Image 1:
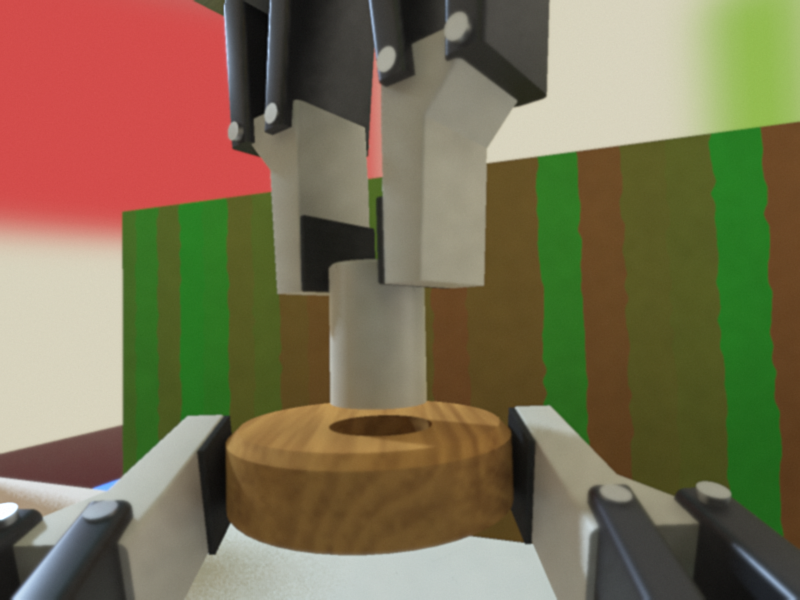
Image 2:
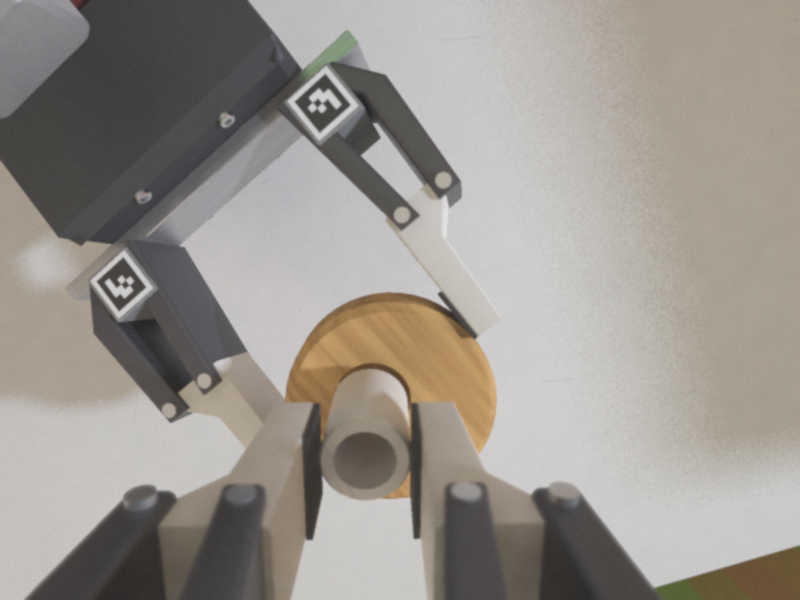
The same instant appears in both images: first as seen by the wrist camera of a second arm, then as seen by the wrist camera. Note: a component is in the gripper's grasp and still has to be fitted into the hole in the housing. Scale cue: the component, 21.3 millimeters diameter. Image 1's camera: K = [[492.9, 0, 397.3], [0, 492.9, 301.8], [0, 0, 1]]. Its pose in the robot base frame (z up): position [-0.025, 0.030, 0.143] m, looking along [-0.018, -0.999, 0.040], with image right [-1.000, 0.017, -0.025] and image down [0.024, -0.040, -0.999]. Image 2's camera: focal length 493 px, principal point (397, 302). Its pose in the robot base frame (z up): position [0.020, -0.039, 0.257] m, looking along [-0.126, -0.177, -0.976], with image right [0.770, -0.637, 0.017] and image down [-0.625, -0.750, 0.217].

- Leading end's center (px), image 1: (378, 401)
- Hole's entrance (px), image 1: (380, 424)
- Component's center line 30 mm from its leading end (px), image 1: (376, 267)
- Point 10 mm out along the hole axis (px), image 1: (379, 379)
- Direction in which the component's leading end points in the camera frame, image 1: [0.02, 1.00, -0.05]
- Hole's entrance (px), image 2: (372, 399)
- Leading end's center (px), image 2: (370, 403)
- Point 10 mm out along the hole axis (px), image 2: (371, 414)
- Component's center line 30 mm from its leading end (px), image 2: (365, 460)
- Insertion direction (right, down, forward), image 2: [-0.02, -0.22, 0.98]
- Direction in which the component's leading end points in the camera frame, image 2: [-0.01, -0.23, 0.97]
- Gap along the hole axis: 5.3 mm
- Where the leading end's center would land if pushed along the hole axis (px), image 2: (370, 396)
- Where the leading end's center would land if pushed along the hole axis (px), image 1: (379, 425)
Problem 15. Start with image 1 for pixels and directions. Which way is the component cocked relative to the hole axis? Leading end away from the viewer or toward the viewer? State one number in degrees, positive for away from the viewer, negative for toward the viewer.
0
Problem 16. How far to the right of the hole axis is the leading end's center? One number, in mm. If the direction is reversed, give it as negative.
-0.3
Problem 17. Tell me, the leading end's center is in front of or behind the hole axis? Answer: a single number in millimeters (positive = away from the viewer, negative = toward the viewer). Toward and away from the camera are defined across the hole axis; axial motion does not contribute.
-1.1
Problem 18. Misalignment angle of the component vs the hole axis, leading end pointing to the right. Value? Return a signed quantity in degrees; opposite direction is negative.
0
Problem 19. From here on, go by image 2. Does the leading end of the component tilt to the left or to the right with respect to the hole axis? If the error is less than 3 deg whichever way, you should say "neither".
neither
